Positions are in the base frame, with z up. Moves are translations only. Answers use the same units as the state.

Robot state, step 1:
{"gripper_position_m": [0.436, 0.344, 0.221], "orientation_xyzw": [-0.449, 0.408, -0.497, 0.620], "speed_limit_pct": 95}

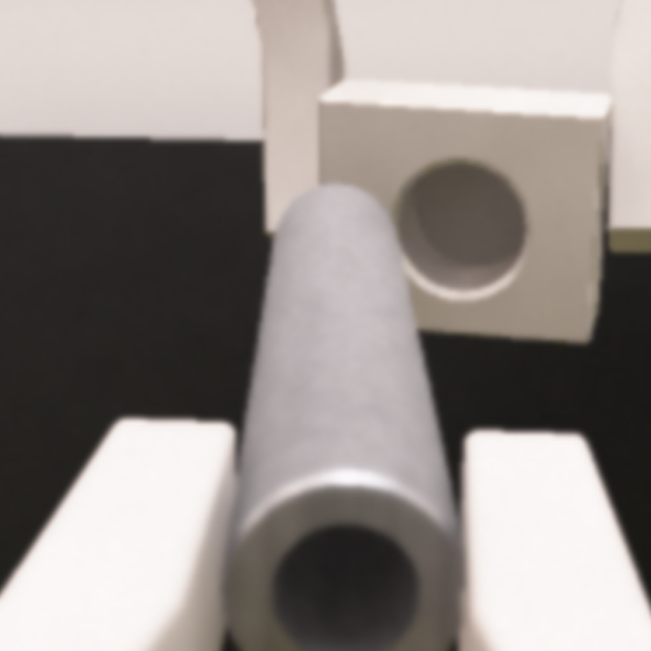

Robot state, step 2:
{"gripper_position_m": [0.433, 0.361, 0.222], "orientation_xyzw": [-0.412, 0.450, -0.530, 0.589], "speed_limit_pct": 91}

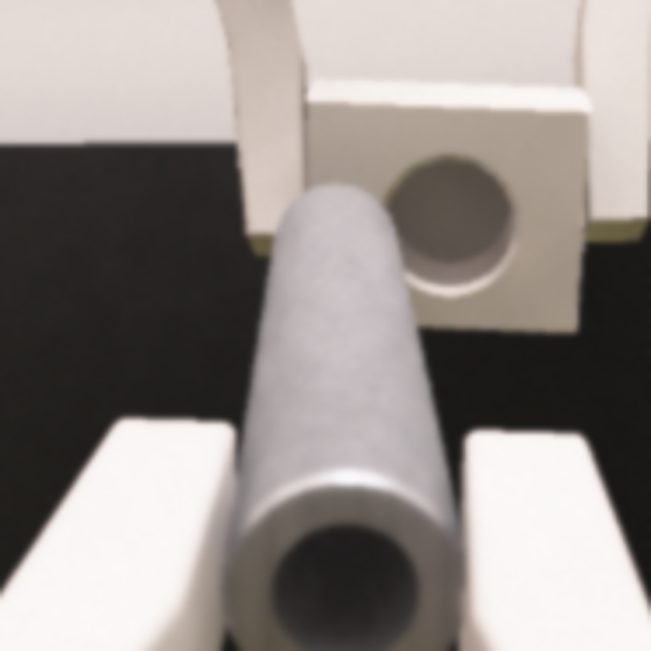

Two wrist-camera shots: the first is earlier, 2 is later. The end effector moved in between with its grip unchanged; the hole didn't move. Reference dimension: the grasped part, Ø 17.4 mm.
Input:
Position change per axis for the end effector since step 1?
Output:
[-0.003, 0.017, 0.001]
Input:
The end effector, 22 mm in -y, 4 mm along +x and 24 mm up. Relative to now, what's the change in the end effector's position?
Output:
[0.004, -0.022, 0.024]
